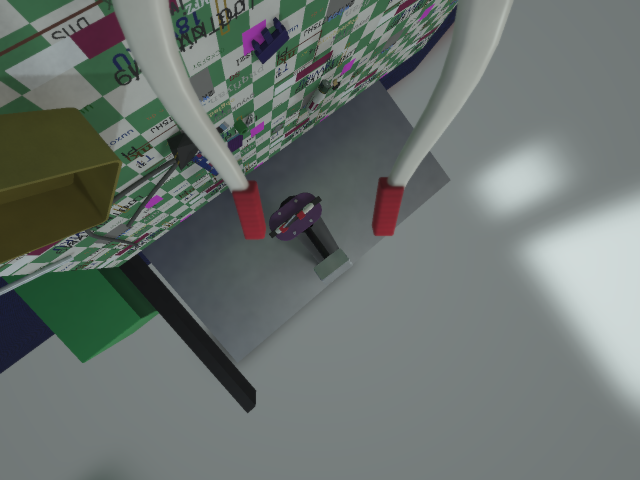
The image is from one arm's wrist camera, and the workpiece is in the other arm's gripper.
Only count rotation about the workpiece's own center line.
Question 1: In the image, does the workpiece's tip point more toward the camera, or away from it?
Toward

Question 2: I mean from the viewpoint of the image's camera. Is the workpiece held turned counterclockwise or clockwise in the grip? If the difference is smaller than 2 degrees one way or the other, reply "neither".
Counterclockwise
